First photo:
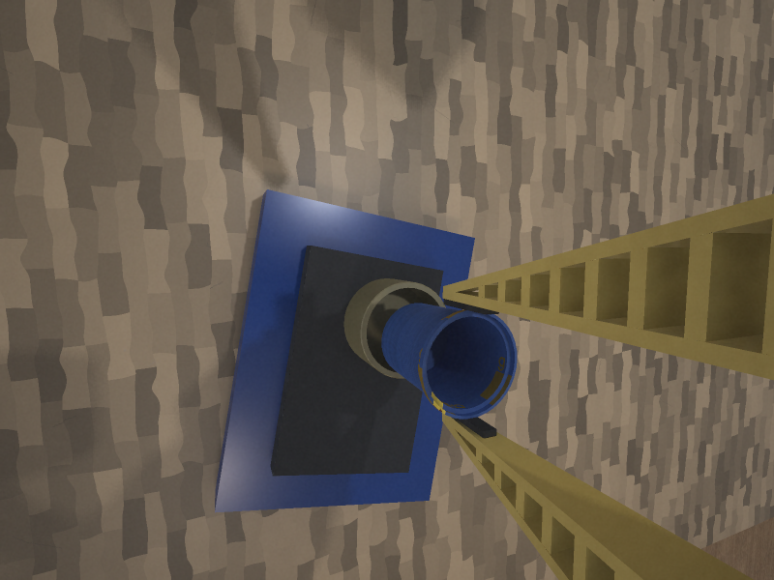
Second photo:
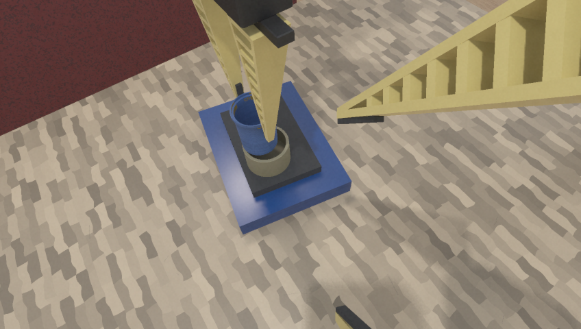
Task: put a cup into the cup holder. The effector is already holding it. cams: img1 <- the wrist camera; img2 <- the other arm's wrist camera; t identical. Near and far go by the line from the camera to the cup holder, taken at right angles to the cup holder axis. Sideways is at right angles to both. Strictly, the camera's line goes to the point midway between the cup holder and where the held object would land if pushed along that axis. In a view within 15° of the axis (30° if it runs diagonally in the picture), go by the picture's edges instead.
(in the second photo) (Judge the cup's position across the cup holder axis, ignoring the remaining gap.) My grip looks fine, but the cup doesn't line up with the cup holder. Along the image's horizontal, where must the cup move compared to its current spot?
To the right of it.
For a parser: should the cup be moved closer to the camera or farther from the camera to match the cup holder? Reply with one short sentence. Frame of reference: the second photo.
It should be moved closer to the camera.
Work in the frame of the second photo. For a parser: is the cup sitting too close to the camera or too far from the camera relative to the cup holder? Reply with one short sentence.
It is too far from the camera.
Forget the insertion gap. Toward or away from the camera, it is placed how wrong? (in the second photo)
Too far away from the camera
